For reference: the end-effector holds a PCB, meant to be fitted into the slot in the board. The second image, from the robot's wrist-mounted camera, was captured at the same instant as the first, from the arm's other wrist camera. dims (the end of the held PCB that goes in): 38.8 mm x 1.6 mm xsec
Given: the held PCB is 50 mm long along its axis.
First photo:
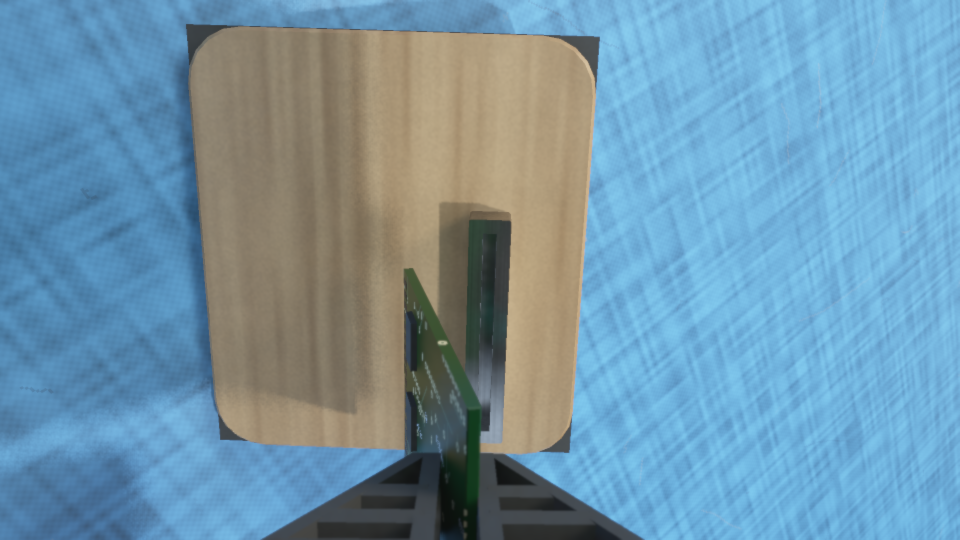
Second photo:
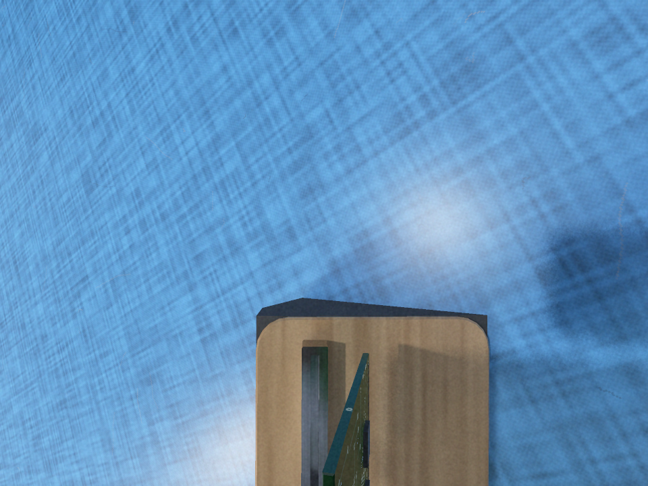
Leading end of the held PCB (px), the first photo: (408, 372)
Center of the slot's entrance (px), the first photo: (486, 336)
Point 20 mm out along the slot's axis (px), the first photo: (484, 384)
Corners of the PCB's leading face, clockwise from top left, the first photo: (403, 268), (412, 268), (413, 467), (404, 468)
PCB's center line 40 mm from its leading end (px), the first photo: (453, 508)
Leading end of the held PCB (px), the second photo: (366, 425)
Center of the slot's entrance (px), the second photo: (314, 424)
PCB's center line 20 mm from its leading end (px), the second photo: (357, 474)
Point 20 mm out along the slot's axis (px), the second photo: (315, 469)
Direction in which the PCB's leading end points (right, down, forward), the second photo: [0.21, 0.01, 0.98]
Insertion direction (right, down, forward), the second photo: [-0.04, 0.00, 1.00]
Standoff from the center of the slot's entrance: 8.6 mm
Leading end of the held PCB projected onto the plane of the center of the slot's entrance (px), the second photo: (361, 410)
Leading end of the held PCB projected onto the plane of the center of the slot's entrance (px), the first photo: (413, 352)

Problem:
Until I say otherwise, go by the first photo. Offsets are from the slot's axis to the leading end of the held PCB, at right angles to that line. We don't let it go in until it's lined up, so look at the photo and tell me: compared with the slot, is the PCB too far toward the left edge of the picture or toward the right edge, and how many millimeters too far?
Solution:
Toward the left edge, 13.0 mm

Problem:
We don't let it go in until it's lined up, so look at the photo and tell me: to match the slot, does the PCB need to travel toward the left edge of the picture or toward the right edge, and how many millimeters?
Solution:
Toward the right edge, 13.0 mm

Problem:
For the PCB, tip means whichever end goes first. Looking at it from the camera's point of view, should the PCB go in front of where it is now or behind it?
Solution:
front

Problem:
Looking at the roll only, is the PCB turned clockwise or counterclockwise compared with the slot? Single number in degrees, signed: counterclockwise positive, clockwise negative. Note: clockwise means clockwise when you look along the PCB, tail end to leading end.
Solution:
0

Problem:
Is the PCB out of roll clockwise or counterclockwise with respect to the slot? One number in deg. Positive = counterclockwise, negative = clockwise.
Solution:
0

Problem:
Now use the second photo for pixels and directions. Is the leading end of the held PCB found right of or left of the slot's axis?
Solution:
Right
